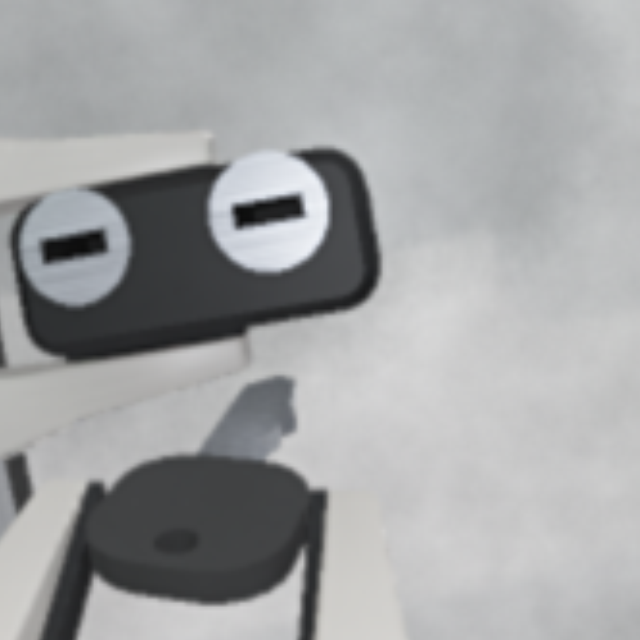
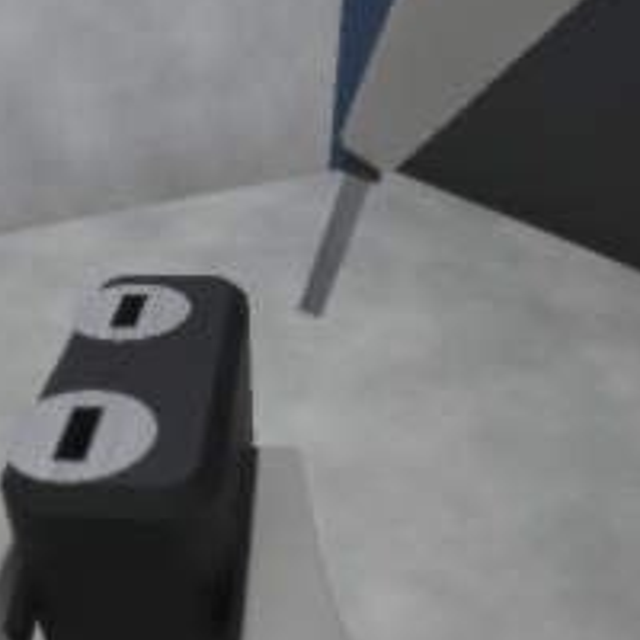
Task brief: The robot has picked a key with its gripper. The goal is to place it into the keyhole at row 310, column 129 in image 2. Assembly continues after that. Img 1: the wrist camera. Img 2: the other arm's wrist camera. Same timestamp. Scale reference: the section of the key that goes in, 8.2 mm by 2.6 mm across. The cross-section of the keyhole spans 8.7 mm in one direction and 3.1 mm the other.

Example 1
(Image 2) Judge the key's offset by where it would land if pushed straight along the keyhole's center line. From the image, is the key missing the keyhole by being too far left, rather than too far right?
No
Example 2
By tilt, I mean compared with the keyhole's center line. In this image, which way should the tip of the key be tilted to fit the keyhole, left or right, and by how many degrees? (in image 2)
Right, 14 degrees
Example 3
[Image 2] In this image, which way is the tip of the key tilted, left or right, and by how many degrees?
Left, 14 degrees
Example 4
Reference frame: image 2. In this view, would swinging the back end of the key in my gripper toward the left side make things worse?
No
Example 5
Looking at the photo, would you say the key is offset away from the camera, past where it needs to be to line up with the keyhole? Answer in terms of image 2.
No
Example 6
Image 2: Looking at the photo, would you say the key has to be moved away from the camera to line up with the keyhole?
Yes
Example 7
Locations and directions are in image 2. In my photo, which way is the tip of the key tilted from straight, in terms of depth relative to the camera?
Away from the camera
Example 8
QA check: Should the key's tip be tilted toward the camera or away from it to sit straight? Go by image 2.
The tip should be tilted 15° toward the camera.
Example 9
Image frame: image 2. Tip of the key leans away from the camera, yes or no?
Yes
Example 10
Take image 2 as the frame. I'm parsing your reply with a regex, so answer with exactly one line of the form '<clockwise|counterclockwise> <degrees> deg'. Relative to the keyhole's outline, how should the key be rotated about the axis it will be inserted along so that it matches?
counterclockwise 10 deg
